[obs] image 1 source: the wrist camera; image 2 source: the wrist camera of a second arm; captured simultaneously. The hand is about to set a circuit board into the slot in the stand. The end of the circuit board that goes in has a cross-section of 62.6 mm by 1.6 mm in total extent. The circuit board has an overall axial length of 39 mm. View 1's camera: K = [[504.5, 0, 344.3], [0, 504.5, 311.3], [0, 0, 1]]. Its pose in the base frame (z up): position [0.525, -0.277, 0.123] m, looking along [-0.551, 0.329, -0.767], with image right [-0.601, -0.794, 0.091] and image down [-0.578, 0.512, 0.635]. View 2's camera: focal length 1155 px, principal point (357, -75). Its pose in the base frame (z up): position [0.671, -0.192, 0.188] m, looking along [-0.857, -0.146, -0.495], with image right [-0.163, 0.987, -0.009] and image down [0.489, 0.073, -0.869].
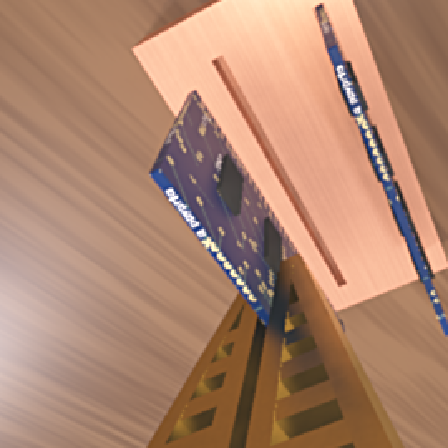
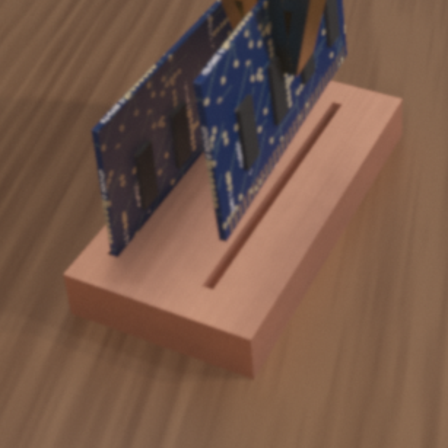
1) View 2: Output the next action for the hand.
Swing the circuit board's back end 3° right, pivoting on its leading end. Move the circuit board 2.9 mm left and 1.2 mm to the far side. Then slide it straight in.

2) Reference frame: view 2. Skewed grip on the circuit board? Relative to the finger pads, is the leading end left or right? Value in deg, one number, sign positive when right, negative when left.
+2

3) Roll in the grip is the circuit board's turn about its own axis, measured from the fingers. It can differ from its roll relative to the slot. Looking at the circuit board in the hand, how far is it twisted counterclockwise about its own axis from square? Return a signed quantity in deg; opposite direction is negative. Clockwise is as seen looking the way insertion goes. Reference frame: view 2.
0
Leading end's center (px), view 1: (278, 226)
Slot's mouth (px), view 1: (290, 190)
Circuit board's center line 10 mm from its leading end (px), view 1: (279, 249)
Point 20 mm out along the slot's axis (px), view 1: (291, 233)
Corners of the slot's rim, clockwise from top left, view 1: (211, 61), (222, 55), (347, 283), (338, 286)
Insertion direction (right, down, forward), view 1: [-0.09, -0.64, 0.77]
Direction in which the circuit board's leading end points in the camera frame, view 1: [-0.12, -0.60, 0.79]
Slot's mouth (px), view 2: (278, 186)
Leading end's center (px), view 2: (289, 139)
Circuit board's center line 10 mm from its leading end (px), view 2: (285, 102)
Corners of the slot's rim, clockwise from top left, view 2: (332, 102), (342, 104), (213, 289), (202, 285)
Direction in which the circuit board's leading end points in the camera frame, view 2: [0.06, 0.86, 0.50]
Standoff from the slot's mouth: 14.2 mm
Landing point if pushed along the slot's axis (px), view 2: (292, 189)
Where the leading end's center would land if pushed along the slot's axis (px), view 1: (279, 196)

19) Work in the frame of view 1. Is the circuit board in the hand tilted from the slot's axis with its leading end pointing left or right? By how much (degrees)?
1° left

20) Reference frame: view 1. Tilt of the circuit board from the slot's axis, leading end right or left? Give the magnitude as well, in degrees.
1° left

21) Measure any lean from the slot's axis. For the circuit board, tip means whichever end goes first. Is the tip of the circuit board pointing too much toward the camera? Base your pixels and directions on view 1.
No

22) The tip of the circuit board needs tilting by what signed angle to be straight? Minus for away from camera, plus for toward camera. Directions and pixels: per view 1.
+3°
